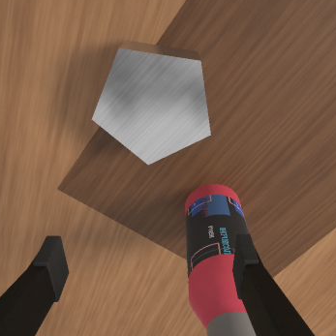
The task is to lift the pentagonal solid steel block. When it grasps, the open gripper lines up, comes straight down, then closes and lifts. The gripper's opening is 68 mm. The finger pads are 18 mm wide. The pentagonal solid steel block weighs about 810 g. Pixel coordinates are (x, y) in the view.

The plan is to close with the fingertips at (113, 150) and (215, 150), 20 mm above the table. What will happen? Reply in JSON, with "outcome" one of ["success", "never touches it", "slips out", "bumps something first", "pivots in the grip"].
{"outcome": "slips out"}
